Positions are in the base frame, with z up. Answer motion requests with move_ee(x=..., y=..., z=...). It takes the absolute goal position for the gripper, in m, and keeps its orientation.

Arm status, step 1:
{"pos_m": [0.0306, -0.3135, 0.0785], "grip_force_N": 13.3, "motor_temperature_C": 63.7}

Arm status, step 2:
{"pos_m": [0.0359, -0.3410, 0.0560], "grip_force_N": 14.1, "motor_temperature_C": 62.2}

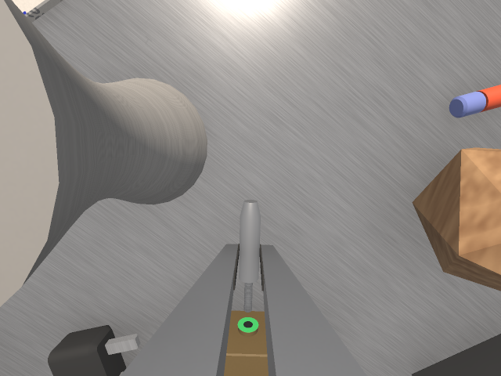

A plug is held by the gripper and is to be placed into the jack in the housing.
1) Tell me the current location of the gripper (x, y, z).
[0.0359, -0.3410, 0.0560]

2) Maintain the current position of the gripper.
move_ee(x=0.0359, y=-0.3410, z=0.0560)
